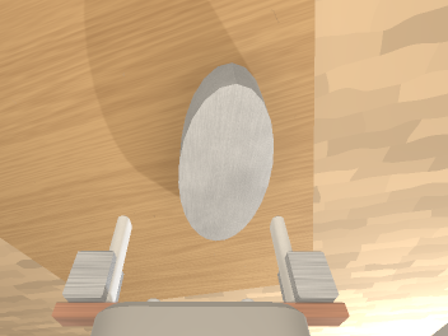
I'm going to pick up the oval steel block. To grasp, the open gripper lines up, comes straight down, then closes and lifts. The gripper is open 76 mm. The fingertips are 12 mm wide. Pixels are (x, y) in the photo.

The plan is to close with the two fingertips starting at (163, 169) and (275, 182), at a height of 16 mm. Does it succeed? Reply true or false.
true
